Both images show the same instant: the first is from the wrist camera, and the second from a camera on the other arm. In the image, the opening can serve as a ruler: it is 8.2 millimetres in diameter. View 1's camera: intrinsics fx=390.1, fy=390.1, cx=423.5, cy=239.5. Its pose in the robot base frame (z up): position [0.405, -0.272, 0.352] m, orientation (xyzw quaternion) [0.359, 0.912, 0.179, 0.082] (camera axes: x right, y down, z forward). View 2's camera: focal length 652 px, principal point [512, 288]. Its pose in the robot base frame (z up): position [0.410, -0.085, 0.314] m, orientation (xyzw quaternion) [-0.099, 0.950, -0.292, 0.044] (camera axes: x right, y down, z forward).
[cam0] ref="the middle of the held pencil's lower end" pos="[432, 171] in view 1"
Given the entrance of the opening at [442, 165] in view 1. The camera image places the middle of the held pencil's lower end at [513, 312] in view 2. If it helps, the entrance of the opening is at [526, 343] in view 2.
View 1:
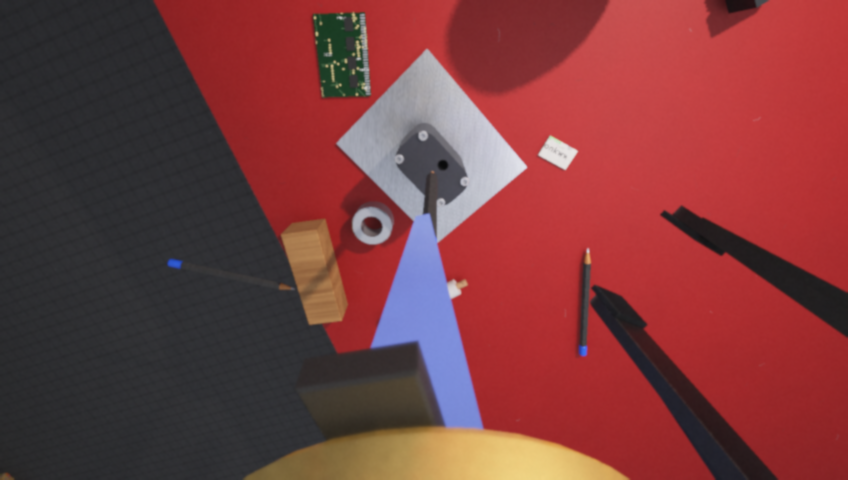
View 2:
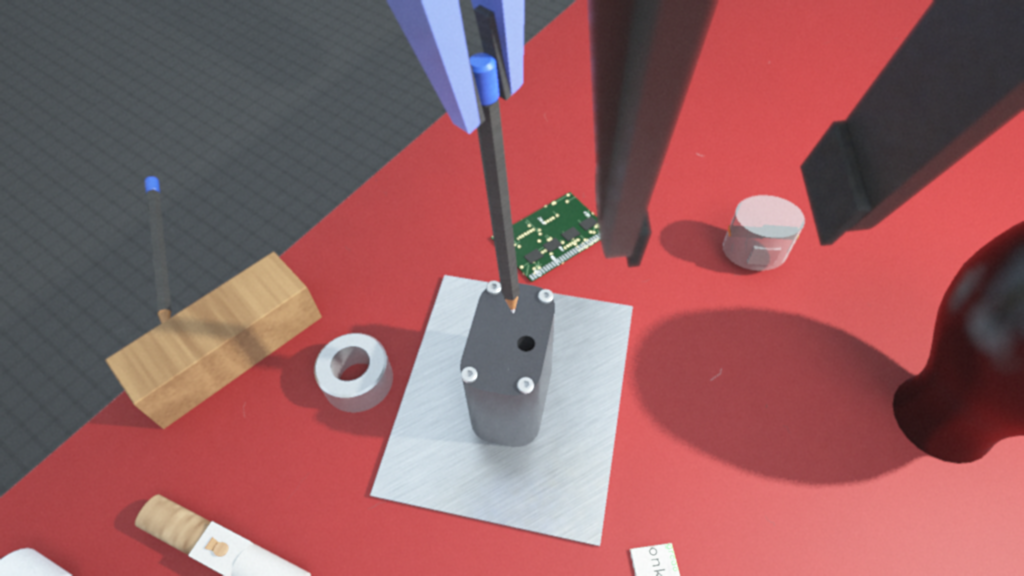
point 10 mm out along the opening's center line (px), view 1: [443, 168]
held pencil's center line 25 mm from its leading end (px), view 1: [431, 181]
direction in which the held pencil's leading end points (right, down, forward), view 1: [0.03, -0.42, 0.90]
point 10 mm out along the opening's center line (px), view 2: [525, 332]
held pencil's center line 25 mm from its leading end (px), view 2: [508, 279]
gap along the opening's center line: 16.7 mm
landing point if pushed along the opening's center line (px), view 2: [514, 332]
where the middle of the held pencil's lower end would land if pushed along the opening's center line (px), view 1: [432, 166]
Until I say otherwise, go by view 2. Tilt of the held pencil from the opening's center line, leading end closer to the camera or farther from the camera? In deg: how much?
0.8° farther
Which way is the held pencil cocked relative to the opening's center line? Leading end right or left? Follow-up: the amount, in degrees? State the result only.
2.5° right
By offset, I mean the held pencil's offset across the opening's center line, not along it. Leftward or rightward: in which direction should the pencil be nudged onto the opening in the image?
Rightward
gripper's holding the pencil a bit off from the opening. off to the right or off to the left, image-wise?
to the left
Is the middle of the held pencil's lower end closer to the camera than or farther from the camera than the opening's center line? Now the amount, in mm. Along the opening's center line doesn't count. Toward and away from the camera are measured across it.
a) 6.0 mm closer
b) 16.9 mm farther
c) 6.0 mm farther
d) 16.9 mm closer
c
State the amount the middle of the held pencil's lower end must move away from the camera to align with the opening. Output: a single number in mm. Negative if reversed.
-6.0
